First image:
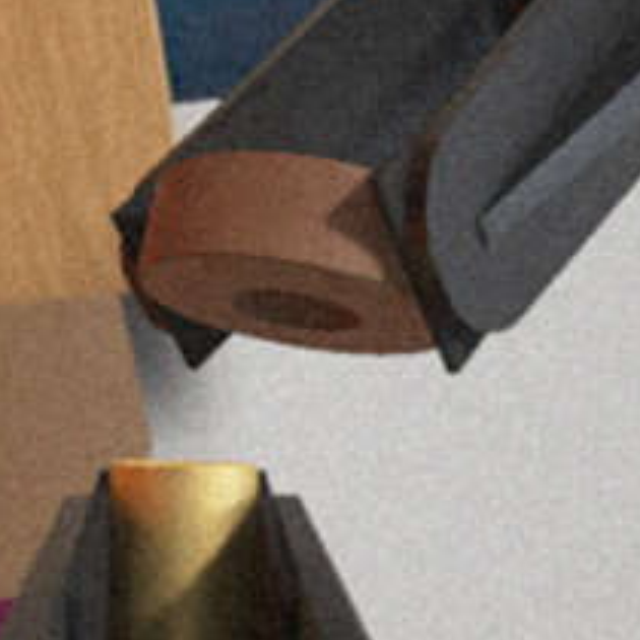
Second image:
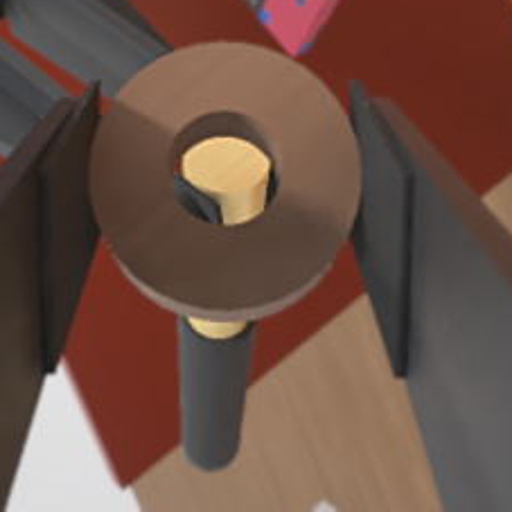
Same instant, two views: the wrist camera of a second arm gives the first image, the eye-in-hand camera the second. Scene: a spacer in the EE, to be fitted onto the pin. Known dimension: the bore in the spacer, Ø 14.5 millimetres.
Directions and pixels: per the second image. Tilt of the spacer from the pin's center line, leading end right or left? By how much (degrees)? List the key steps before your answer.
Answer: Leading end at (224, 188)
10 mm back along its center line: (224, 167)
If it were straight, that would be at (226, 149)
The difference has a component of 1.2 px left
At about 7.91 px/mm, that's 1.2 / 7.91 = 0.2 mm
Its tail end leans asin(0.2 / 10) = 1° that way, so its leading end points right
=> 1 deg right
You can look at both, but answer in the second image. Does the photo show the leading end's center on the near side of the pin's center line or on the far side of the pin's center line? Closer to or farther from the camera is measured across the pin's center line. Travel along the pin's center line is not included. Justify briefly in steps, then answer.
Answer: The second image: leading end at (224, 188), pin at (227, 153)
The first image: leading end at (293, 311), pin at (184, 463)
Let g be the gap along the axis, d the offset away from the second image's camera, and s the offset to the right in the second image
s ≈ -0.1 mm
In the second image it looks -4.7 mm out along the axis: 0.52 g + 0.85 d = -4.7
In the first image it looks 16.1 mm out along the axis: 1.0 g - 0.03 d + 0.03 s = 16.1
Solving: g = 15.6 mm, d = -15.1 mm
=> Near side
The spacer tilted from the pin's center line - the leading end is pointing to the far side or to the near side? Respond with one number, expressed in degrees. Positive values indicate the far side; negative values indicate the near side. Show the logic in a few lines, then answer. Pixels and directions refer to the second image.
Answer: If it were straight, the spacer would be seen about 29° from end-on
It's seen about 15° from end-on
Its tail end leans 29 - 15 = 14° to the near side, so its leading end points to the far side
=> 14
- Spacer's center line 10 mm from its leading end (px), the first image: (310, 222)
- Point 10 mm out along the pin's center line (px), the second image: (229, 119)
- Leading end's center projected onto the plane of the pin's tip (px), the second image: (221, 241)
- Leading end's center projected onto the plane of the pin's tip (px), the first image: (292, 461)
